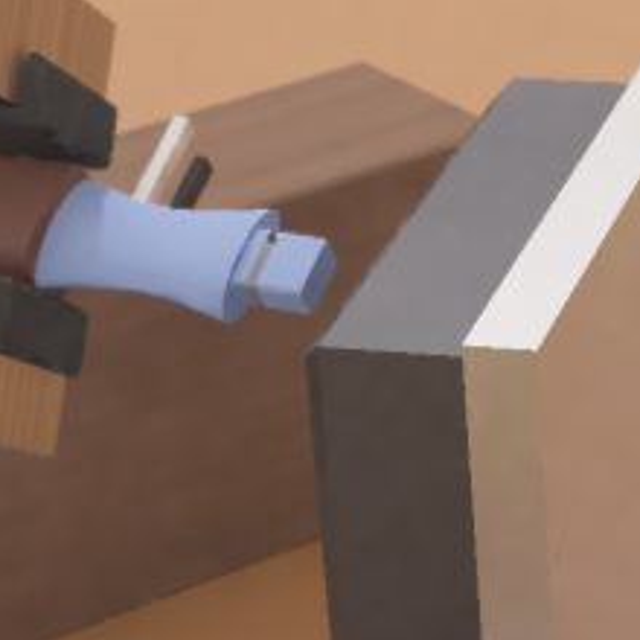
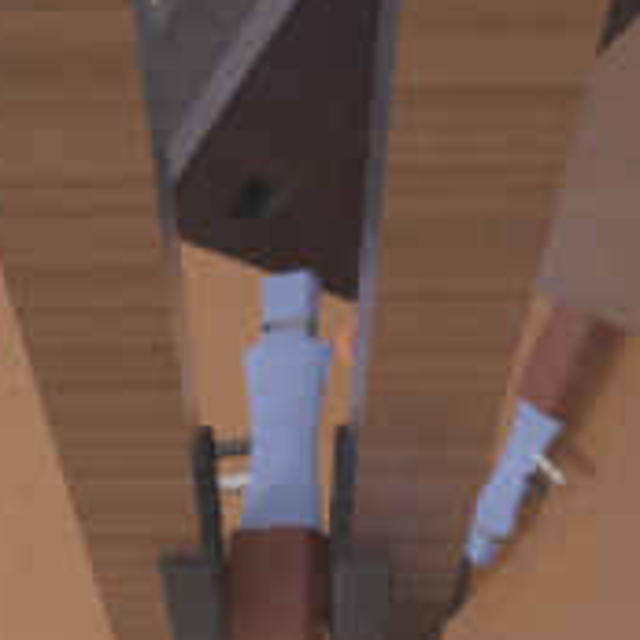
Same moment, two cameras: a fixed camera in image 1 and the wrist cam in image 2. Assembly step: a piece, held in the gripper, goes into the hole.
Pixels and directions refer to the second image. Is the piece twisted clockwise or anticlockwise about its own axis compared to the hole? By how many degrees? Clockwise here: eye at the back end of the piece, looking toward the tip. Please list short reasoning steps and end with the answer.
Across its tip, its midline runs from (268, 285) to (315, 277)
Matched to the hole, that would run from (278, 290) to (306, 271)
So it's rolled about 31° clockwise
Final answer: clockwise, 31°
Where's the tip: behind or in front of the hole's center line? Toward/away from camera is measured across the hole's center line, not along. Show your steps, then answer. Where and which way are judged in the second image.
The second image: tip at (292, 281), hole at (255, 202)
The first image: tip at (319, 277), hole at (467, 251)
Let g be the gap along the axis, d the offset away from the second image's camera, and s the offset to the right in the second image
s ≈ 3.9 mm
In the second image it looks 7.2 mm out along the axis: 0.83 g + 0.55 d - 0.01 s = 7.2
In the first image it looks 12.9 mm out along the axis: 0.96 g - 0.27 d + 0.04 s = 12.9
Solving: g = 11.9 mm, d = -4.8 mm
Final answer: in front
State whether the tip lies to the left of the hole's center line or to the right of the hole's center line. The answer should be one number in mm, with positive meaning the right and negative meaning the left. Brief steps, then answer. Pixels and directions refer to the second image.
Tip at (292, 281), hole at (255, 202)
Gap along the axis ≈ 11.9 mm
Pushed straight in, it lands at (286, 169)
Its miss has a component of 32.3 px to the right
Scale that way ≈ 8.37 px/mm
Offset = 32.3 / 8.37 = 3.9 mm
Final answer: 3.9
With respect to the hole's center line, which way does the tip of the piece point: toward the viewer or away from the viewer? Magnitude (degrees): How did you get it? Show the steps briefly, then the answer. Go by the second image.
If it were straight, the piece would be seen about 59° from end-on
It's seen about 68° from end-on
Its back end leans 68 - 59 = 9° away from the viewer, so its tip points toward the viewer
Final answer: toward, 9°
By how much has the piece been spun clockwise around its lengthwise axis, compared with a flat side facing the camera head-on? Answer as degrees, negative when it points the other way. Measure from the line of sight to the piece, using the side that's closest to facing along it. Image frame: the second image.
-28
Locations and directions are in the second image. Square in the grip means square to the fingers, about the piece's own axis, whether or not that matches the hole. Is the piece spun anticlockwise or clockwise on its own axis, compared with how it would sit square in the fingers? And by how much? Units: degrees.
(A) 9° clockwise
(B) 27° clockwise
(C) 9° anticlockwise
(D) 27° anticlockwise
D
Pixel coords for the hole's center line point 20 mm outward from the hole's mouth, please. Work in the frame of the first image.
(254, 238)
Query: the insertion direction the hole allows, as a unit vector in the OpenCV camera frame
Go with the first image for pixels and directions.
[0.96, 0.06, -0.27]
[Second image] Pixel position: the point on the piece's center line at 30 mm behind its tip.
(278, 564)
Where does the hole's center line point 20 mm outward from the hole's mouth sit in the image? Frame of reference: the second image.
(265, 381)
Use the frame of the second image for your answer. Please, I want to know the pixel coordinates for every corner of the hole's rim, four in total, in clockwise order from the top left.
(254, 176), (286, 189), (256, 227), (225, 215)
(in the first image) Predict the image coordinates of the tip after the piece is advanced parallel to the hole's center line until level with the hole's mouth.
(448, 285)
